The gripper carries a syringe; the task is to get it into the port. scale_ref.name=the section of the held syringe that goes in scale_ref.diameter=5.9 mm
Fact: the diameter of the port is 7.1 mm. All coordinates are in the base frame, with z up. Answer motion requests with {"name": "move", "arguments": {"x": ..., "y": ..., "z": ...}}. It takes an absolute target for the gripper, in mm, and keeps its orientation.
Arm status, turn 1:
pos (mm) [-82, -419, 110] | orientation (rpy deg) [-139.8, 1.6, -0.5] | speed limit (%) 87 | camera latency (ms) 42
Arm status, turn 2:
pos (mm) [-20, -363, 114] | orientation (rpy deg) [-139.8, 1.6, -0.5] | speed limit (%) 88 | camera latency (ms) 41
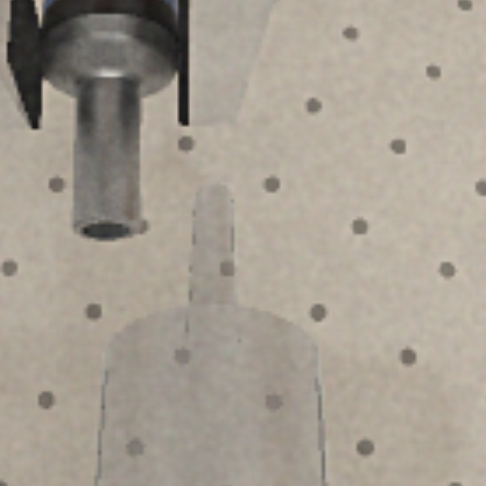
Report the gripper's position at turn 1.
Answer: [-82, -419, 110]
